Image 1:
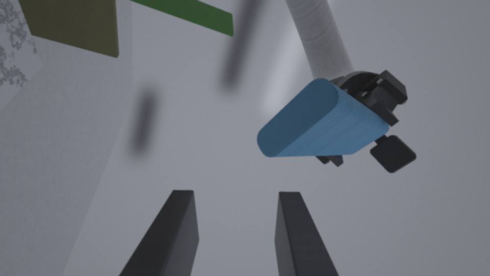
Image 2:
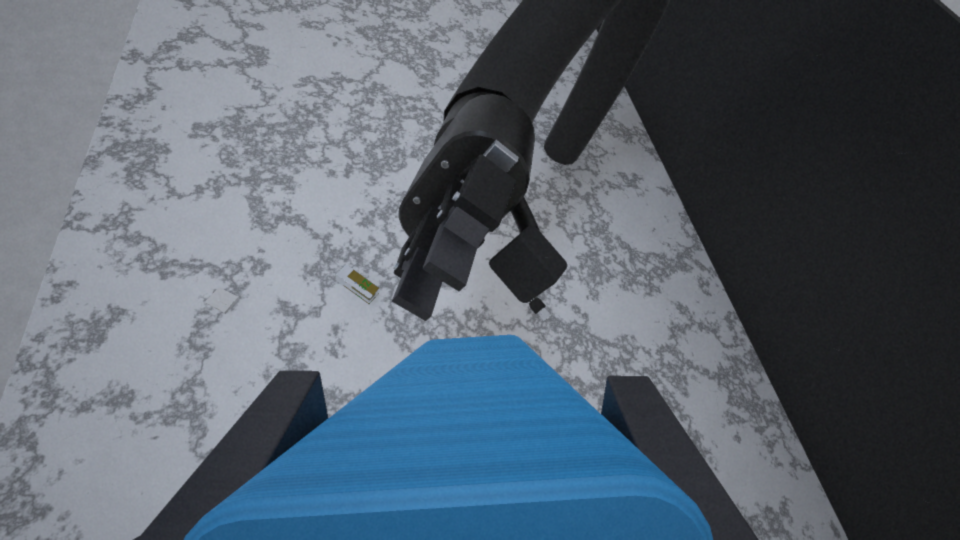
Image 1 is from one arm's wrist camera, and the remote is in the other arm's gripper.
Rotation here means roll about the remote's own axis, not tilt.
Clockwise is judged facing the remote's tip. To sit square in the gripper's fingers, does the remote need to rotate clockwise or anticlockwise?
Anticlockwise

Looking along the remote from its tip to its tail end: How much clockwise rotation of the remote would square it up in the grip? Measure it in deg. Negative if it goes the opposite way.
-4

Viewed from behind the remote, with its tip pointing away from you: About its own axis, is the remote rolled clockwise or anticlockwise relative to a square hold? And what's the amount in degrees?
4 degrees anticlockwise

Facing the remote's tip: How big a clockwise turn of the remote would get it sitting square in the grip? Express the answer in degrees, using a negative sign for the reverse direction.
-4

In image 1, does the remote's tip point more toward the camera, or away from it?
Toward
